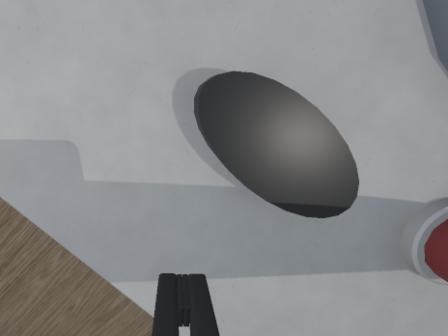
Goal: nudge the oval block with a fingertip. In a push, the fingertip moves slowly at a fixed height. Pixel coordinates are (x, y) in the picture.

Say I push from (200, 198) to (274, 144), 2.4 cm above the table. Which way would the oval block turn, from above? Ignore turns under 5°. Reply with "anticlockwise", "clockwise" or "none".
none
